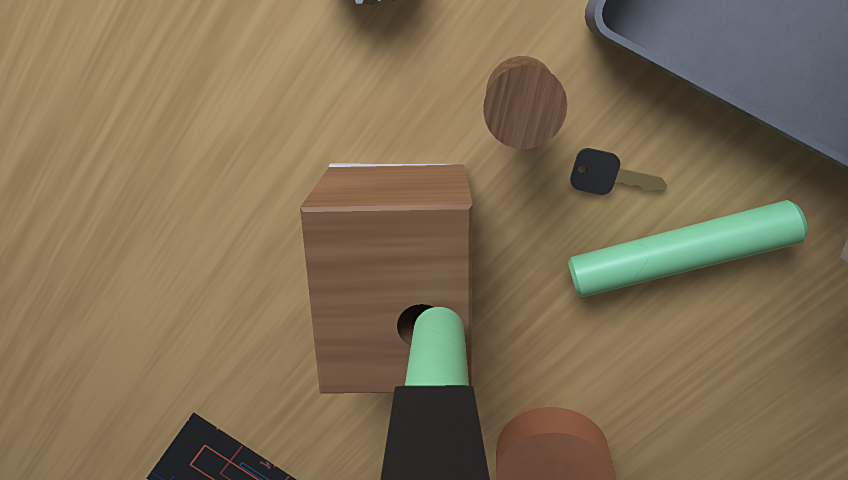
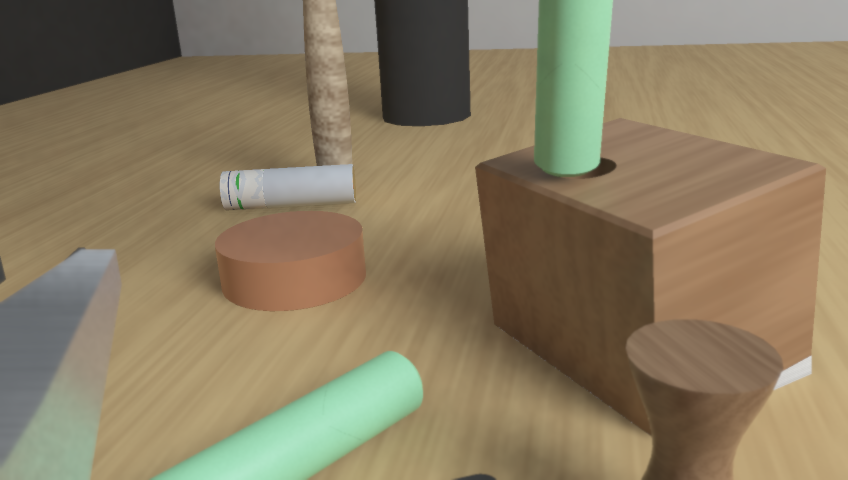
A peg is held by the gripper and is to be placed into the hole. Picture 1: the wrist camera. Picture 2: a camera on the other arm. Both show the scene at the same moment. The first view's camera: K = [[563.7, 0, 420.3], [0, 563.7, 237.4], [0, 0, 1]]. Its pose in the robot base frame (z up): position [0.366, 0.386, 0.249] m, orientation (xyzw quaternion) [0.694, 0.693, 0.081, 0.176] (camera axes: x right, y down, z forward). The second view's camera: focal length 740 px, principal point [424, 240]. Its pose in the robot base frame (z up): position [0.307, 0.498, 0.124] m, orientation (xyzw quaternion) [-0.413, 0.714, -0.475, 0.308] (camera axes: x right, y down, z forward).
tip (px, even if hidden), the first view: [439, 329]
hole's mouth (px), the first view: [421, 326]
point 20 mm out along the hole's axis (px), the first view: [420, 355]
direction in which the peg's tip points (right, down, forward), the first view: [0.04, -0.20, 0.98]
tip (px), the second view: [566, 165]
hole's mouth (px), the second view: [583, 167]
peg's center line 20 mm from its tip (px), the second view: [569, 100]
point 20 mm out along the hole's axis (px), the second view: [579, 101]
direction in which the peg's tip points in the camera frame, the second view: [0.05, 0.85, 0.53]
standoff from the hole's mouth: 2 mm
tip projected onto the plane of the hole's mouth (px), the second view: [566, 173]
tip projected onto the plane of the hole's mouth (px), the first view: [438, 325]
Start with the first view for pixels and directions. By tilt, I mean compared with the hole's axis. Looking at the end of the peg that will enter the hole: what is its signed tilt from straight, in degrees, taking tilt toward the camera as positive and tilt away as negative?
-9°
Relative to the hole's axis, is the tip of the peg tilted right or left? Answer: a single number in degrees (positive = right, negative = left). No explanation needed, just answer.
1
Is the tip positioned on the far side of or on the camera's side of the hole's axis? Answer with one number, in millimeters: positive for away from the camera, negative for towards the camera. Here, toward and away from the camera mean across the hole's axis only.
0
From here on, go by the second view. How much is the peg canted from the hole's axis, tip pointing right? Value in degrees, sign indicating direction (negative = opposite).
-6
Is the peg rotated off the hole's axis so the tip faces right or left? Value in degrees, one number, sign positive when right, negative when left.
-6
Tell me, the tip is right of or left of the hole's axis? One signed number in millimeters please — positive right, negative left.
-5
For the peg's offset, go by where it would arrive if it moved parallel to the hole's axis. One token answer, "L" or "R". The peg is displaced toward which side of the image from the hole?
L
